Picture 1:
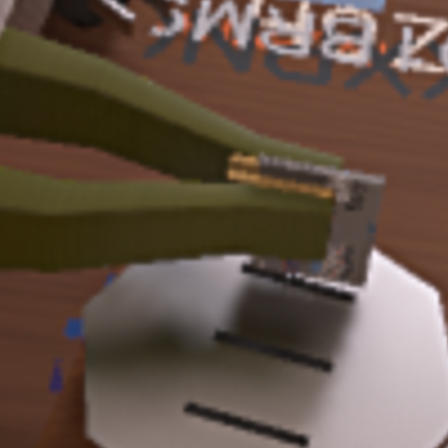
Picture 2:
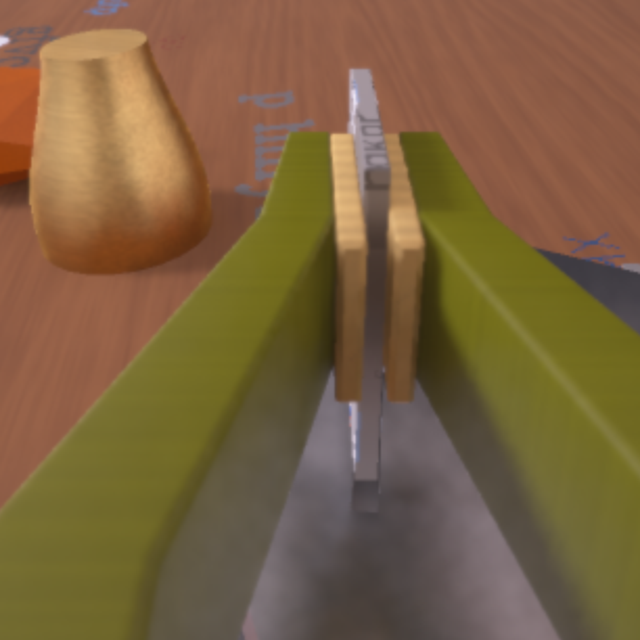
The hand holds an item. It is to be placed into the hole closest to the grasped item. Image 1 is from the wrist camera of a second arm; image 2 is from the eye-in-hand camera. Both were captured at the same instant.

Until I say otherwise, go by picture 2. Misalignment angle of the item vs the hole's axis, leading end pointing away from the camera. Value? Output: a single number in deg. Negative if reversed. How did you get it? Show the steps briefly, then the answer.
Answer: Leading end at [358, 396]
30 mm back along its center line: [367, 131]
If it were straight, that would be at [367, 131]
The difference has a component of 0.0 px towards the camera
At about 4.28 px/mm, that's 0.0 / 4.28 = 0.0 mm
Its rear end leans asin(0.0 / 30) = 0° that way
Answer: 0
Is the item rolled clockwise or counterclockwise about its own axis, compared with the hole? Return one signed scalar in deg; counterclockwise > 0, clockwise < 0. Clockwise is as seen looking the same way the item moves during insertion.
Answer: 6
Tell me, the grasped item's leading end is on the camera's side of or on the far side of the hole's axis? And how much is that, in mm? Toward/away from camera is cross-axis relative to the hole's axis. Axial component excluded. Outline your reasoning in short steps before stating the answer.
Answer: Picture 2: leading end at [358, 396], hole at [369, 421]
Picture 1: leading end at [307, 274], hole at [298, 282]
Let g be the gap along the axis, d the offset away from picture 2's camera, and s the offset to the right in picture 2
s ≈ -1.2 mm
In picture 2 it looks 2.4 mm out along the axis: 0.76 g + 0.65 d + 0.01 s = 2.4
In picture 1 it looks 1.6 mm across the axis (right is positive): 0.99 d - 0.16 s = 1.6
Solving: g = 2.0 mm, d = 1.4 mm
Answer: far side, 1.4 mm
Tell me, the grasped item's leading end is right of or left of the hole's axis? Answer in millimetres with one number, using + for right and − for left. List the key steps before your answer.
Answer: Leading end at [358, 396], hole at [369, 421]
Gap along the axis ≈ 2.0 mm
Pushed straight in, it lands at [358, 411]
Its miss has a component of 11.2 px left
Scale that way ≈ 9.57 px/mm
Offset = 11.2 / 9.57 = 1.2 mm
Answer: -1.2
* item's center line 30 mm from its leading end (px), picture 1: [320, 176]
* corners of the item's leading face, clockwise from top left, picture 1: [250, 259], [366, 281], [364, 289], [248, 267]
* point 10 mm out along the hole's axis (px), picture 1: [302, 252]
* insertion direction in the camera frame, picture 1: [-0.03, 0.62, 0.78]
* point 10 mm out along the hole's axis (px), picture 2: [372, 342]
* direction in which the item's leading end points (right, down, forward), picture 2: [0.00, 0.91, 0.43]
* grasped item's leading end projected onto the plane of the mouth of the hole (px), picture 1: [306, 280]
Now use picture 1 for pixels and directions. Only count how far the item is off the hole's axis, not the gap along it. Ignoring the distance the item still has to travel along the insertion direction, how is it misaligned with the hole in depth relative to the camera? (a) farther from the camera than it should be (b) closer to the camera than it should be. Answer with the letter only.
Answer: a
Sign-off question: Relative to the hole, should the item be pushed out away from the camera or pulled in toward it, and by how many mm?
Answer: In toward the camera, 0.9 mm
